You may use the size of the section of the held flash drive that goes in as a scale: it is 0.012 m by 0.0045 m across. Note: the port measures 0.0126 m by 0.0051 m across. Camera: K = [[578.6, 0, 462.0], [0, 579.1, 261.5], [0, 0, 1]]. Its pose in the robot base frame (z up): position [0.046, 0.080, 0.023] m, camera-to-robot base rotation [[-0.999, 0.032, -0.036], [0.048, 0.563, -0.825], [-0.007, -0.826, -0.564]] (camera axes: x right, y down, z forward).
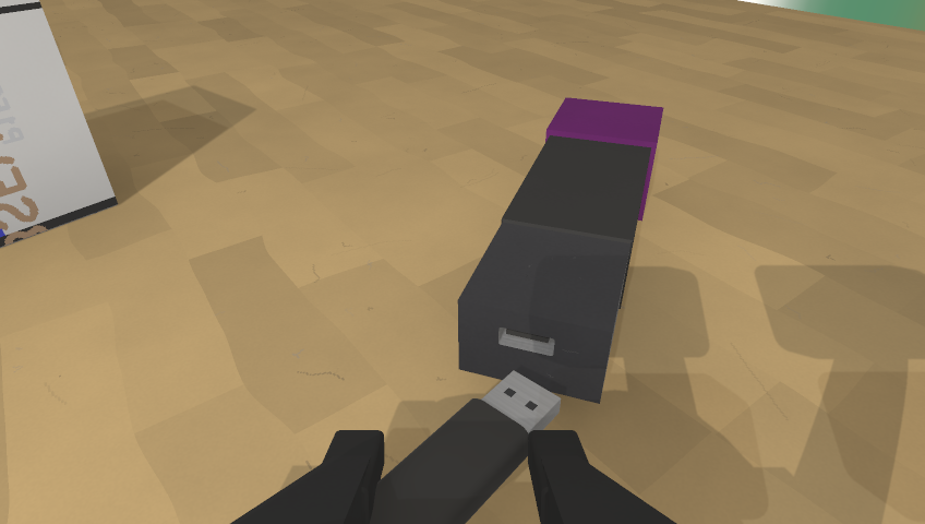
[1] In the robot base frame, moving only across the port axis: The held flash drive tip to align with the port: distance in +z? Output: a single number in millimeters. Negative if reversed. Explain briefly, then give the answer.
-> Move right ≈ -5.5 mm, along [-0.91, 0.37, -0.18]
Move away from the camera ≈ -1.8 mm, along [0.17, -0.07, -0.98]
z: -5.5 × -0.18 + -1.8 × -0.98 = 2.8 mm
Answer: 2.8
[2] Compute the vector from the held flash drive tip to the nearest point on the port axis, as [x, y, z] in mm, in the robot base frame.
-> [4.7, -1.9, 2.8]
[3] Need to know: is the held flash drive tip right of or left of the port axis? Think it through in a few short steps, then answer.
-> Leading end at [536, 390], port at [525, 341]
Gap along the axis ≈ 10.9 mm
Pushed straight in, it lands at [547, 356]
Its miss has a component of 25.1 px right
Scale that way ≈ 4.57 px/mm
Offset = 25.1 / 4.57 = 5.5 mm
Answer: Right
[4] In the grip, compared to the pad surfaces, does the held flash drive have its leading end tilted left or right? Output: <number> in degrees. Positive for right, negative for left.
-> 41
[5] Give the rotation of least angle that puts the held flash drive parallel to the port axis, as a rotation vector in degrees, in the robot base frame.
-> [0, 0, 22]
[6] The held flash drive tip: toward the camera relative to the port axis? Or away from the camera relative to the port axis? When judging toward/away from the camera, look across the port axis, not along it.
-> Away
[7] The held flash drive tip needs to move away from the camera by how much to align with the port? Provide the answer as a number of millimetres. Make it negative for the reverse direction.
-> -1.8
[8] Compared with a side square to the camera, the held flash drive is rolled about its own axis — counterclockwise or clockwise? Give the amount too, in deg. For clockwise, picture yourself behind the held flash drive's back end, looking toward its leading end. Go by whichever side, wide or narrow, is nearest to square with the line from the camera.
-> Counterclockwise, 26°
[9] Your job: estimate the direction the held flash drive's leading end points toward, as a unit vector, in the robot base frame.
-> [-0.69, -0.72, 0.00]
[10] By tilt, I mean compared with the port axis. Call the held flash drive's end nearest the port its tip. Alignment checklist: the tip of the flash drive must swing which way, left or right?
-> left
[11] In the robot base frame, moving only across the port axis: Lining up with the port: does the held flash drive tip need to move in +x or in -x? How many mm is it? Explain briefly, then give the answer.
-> Move right ≈ -5.5 mm, along [-0.91, 0.37, -0.18]
Move away from the camera ≈ -1.8 mm, along [0.17, -0.07, -0.98]
x: -5.5 × -0.91 + -1.8 × 0.17 = 4.7 mm
Answer: +x, 4.7 mm
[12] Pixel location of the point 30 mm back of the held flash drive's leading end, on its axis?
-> [437, 487]
